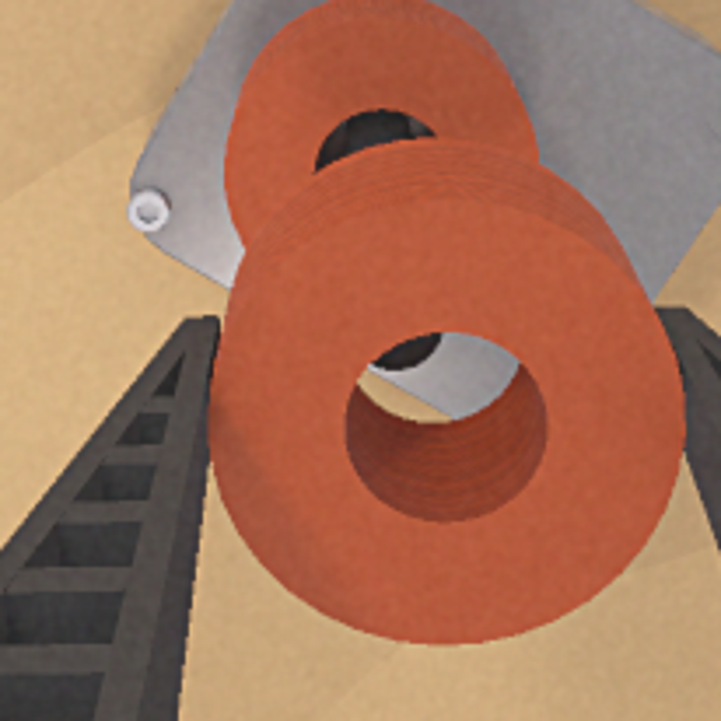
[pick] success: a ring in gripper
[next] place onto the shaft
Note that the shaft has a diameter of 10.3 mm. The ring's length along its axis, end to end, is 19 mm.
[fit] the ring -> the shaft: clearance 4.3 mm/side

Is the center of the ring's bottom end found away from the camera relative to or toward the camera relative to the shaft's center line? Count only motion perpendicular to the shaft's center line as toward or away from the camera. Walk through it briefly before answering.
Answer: Leading end at (433, 338), shaft at (395, 325)
Gap along the axis ≈ 0.3 mm
Pushed straight on, it lands at (433, 337)
Its miss has a component of 16.5 px away from the camera
Scale that way ≈ 8.9 px/mm
Offset = 16.5 / 8.9 = 1.9 mm
Final answer: away
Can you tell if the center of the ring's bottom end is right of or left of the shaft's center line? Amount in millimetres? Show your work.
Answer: Leading end at (433, 338), shaft at (395, 325)
Gap along the axis ≈ 0.3 mm
Pushed straight on, it lands at (433, 337)
Its miss has a component of 36.6 px right
Scale that way ≈ 9.42 px/mm
Offset = 36.6 / 9.42 = 3.9 mm
Final answer: right, 3.9 mm
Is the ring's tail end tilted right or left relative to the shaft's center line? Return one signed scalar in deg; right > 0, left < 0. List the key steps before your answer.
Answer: Leading end at (433, 338)
10 mm back along its center line: (439, 383)
If it were straight, that would be at (440, 383)
The difference has a component of 0.6 px left
At about 10.09 px/mm, that's 0.6 / 10.09 = 0.1 mm
Its tail end leans asin(0.1 / 10) = 1° that way, so its leading end points right
Final answer: -1
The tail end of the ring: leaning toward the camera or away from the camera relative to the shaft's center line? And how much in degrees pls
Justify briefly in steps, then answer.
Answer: Leading end at (433, 338)
10 mm back along its center line: (439, 383)
If it were straight, that would be at (440, 383)
The difference has a component of 0.1 px away from the camera
At about 9.47 px/mm, that's 0.1 / 9.47 = 0.0 mm
Its tail end leans asin(0.0 / 10) = 0° that way
Final answer: 0 degrees
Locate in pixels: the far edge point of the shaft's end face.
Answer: (400, 370)
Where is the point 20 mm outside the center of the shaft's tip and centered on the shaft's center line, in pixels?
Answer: (403, 418)
